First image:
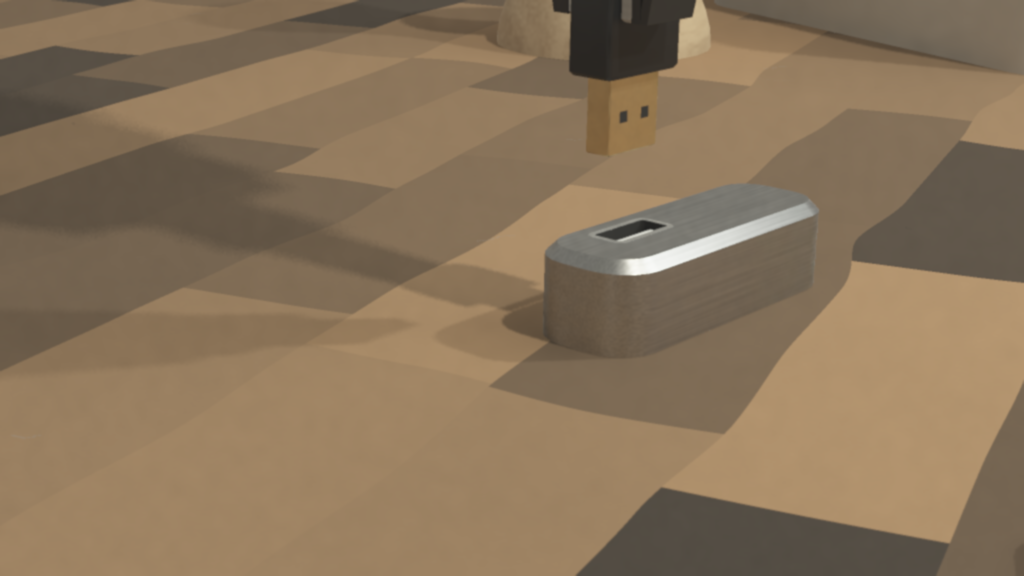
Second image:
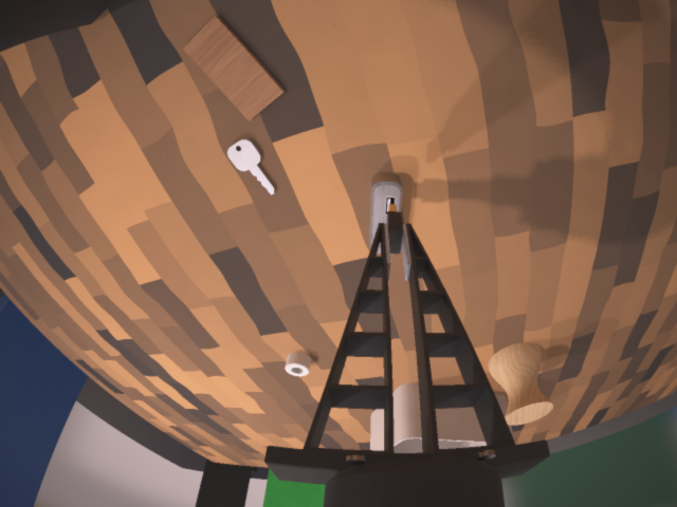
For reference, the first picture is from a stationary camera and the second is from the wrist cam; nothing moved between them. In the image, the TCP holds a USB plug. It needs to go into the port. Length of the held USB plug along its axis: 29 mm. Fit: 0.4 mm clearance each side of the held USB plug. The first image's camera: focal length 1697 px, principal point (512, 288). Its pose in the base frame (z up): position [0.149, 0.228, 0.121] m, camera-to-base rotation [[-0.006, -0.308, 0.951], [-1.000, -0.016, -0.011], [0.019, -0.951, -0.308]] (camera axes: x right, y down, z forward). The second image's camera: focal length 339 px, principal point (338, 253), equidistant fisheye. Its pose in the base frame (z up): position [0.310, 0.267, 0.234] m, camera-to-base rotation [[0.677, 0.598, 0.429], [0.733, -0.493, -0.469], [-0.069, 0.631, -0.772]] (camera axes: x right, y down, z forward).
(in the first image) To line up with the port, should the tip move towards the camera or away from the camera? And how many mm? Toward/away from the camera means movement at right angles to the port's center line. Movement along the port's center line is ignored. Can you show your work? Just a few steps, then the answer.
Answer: The first image: tip at (620, 148), port at (631, 230)
The second image: tip at (391, 212), port at (390, 206)
Let g be the gap along the axis, d the offset away from the first image's camera, and s the offset to the right in the first image
s ≈ -2.1 mm
In the first image it looks 12.5 mm out along the axis: 0.96 g + 0.27 d = 12.5
In the second image it looks 4.2 mm out along the axis: 0.52 g + 0.75 d + 0.4 s = 4.2
Solving: g = 13.8 mm, d = -2.9 mm
Answer: 2.9 mm away

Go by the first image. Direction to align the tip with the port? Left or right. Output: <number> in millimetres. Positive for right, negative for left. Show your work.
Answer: Tip at (620, 148), port at (631, 230)
Gap along the axis ≈ 13.7 mm
Pushed straight in, it lands at (617, 234)
Its miss has a component of 13.7 px left
Scale that way ≈ 6.41 px/mm
Offset = 13.7 / 6.41 = 2.1 mm
Answer: 2.1

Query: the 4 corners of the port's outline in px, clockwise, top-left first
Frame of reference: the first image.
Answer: (592, 235), (642, 219), (668, 225), (619, 241)

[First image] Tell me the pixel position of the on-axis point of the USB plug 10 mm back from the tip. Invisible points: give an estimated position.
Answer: (623, 84)

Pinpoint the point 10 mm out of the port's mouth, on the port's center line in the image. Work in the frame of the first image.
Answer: (633, 168)

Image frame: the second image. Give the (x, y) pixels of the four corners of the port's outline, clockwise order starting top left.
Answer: (386, 197), (394, 197), (393, 214), (385, 214)

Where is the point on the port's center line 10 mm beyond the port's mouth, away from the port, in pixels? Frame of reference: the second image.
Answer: (391, 214)

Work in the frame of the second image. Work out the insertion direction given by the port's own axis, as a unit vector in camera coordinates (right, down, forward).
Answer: [0.07, -0.63, 0.77]

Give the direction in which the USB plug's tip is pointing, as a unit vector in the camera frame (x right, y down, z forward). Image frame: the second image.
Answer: [0.07, -0.63, 0.77]

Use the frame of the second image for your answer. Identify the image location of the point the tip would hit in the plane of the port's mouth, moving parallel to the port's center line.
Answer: (390, 201)

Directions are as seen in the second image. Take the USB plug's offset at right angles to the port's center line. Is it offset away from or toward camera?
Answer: Toward

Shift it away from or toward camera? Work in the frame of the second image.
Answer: Away
